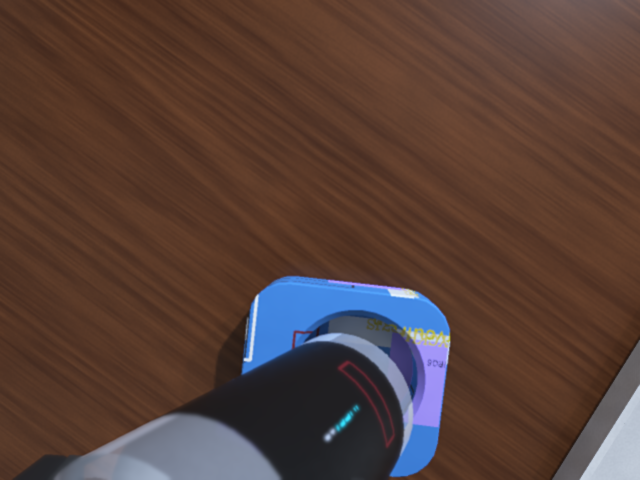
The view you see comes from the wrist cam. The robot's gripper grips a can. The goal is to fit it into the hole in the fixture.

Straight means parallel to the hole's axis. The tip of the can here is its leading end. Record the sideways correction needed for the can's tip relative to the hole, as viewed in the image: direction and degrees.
Left, 22°
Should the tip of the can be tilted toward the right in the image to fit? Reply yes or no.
no
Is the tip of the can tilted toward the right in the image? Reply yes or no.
yes
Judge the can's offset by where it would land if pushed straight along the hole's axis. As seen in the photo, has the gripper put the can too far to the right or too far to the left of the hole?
It has put it too far to the left.
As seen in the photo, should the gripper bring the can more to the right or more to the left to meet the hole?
It should bring it more to the right.
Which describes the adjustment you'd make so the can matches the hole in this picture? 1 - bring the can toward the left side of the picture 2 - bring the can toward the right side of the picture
2
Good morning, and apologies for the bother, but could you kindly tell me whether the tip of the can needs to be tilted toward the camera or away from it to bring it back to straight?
Toward
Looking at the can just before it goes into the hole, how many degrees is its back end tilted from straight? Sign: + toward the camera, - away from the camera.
+2°
